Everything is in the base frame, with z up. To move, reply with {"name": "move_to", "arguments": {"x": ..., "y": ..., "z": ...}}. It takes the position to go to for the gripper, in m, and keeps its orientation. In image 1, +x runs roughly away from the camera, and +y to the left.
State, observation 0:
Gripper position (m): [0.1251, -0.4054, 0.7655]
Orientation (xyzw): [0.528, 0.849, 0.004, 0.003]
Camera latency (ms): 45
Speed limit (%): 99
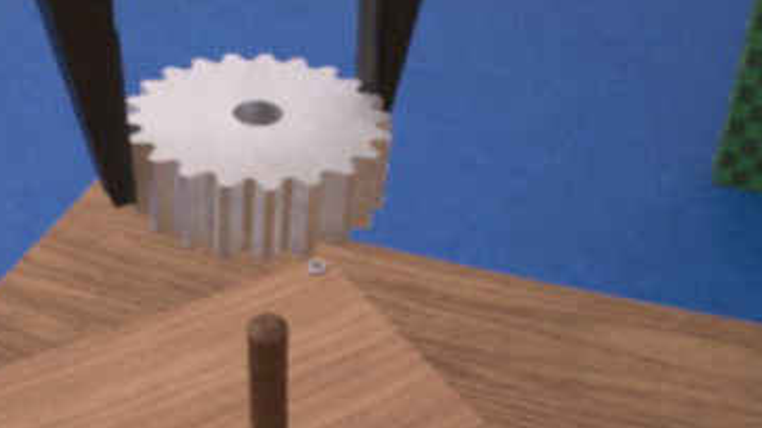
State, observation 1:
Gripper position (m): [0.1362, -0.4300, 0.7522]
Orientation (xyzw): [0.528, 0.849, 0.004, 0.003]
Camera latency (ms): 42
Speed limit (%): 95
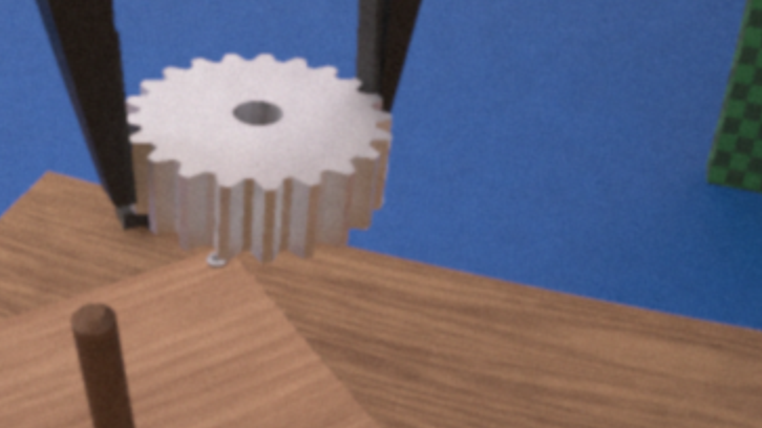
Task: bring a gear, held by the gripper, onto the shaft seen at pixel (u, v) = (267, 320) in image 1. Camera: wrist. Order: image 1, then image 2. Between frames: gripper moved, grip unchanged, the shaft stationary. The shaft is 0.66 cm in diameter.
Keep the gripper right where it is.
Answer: {"name": "move_to", "arguments": {"x": 0.1362, "y": -0.4300, "z": 0.7522}}
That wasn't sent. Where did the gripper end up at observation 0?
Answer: [0.1251, -0.4054, 0.7655]
